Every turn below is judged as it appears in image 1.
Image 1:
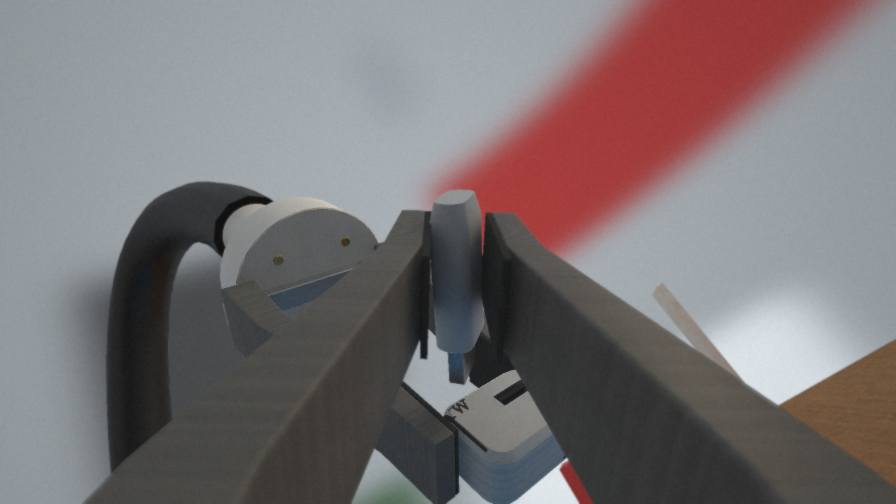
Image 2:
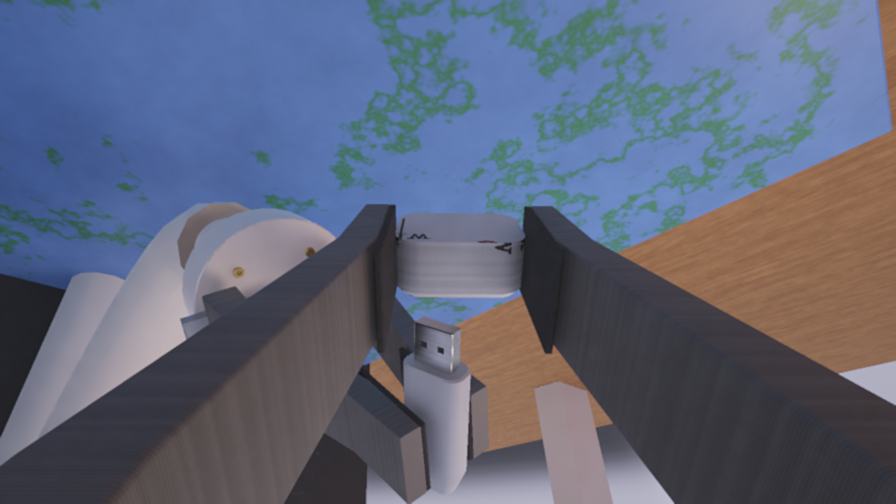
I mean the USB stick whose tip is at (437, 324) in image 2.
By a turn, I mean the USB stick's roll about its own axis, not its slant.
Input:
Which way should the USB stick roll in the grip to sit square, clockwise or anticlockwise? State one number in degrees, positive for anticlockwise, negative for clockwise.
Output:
19

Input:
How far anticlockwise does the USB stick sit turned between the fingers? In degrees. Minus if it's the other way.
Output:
-19
